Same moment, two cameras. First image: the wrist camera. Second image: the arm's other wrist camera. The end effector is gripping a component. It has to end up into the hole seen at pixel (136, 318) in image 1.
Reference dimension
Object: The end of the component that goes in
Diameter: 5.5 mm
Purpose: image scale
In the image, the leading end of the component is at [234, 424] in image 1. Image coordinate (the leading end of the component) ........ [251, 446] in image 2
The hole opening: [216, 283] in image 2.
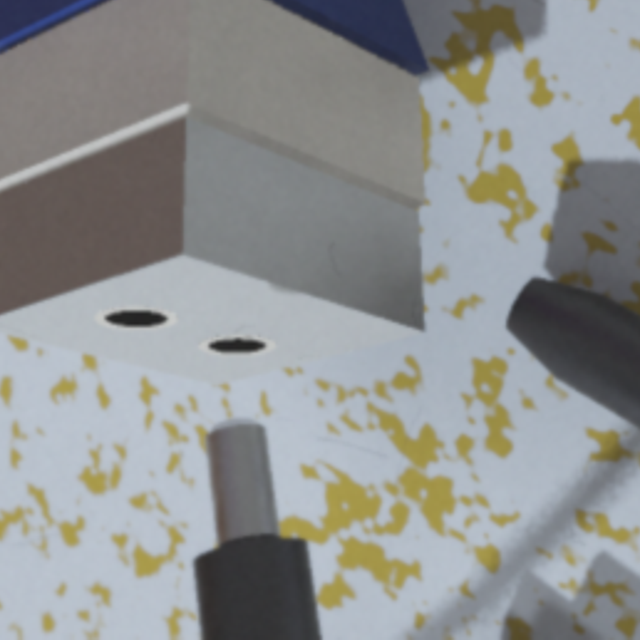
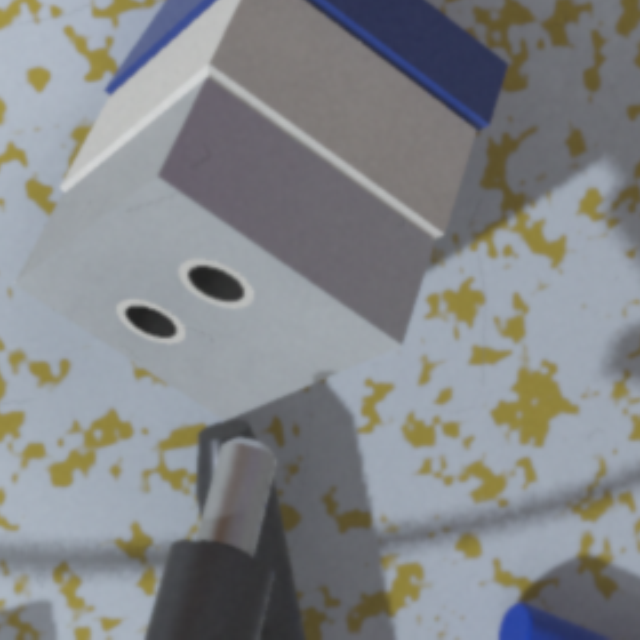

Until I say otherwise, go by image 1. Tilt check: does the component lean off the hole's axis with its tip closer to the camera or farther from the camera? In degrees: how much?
farther, 4°
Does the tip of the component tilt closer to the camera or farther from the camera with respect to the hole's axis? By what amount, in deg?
farther, 4°
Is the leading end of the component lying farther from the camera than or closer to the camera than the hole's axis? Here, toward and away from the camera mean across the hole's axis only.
closer
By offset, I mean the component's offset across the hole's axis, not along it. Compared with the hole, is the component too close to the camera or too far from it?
Too close
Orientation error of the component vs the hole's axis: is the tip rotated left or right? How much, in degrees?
left, 8°
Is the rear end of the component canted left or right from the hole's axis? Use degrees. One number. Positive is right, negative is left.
+8
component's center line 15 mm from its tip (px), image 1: [256, 601]
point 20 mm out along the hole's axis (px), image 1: [127, 538]
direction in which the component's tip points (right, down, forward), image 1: [-0.17, -0.85, 0.49]
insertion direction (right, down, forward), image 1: [-0.03, -0.89, 0.45]
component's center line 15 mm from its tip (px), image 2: [210, 603]
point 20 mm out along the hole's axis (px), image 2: [138, 464]
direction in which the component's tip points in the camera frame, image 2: [0.25, -0.81, 0.53]
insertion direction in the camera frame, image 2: [0.34, -0.72, 0.61]
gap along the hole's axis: 1.1 cm
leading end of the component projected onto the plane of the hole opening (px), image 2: [288, 347]
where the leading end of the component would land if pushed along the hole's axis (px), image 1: [235, 299]
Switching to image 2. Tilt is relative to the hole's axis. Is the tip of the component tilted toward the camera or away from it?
toward
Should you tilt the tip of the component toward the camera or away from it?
away
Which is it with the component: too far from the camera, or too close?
Too far from the camera, 6 mm.
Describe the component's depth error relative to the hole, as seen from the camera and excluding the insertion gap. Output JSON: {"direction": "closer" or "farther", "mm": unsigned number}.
{"direction": "farther", "mm": 6}
